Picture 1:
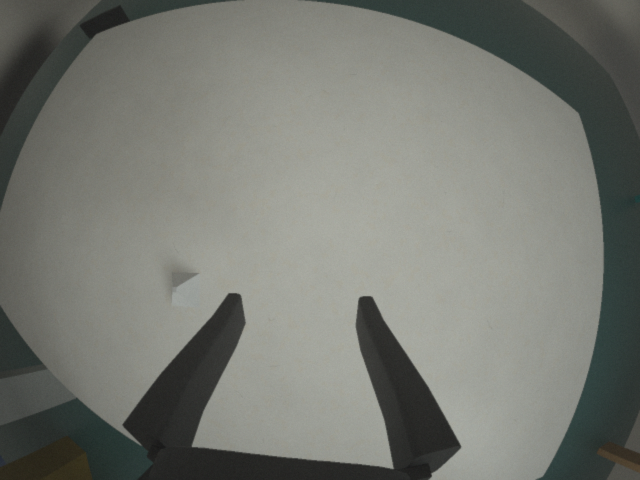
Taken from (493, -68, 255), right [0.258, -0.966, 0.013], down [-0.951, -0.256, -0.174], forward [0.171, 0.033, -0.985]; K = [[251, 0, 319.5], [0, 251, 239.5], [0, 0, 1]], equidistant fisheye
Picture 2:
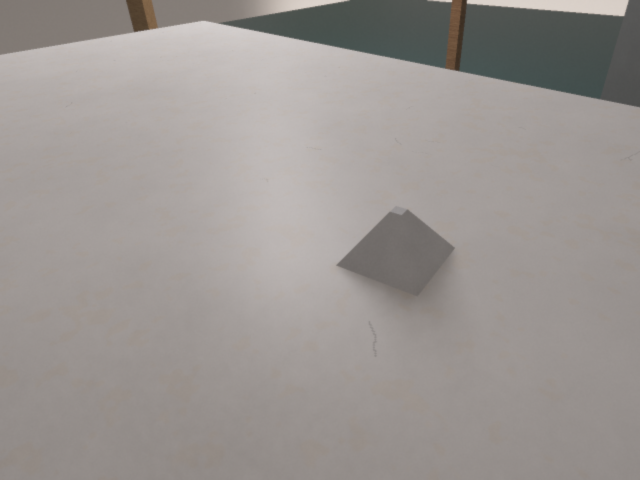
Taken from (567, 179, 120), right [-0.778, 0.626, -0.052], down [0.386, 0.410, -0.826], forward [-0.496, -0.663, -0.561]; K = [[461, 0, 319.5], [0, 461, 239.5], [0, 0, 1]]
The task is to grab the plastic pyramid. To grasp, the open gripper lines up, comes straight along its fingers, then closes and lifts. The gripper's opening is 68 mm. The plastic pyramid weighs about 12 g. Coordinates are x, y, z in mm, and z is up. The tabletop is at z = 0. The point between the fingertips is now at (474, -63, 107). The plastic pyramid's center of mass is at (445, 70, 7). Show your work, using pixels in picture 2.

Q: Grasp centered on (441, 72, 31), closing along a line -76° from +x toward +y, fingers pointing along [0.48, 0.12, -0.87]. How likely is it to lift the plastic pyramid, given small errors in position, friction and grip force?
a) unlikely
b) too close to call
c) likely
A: Open fingertips: (338, 171) and (492, 214)
Their height above the table: 31 mm
Way in: clear.
Between the pads: nothing. They close 7 mm short of it.
Answer: a
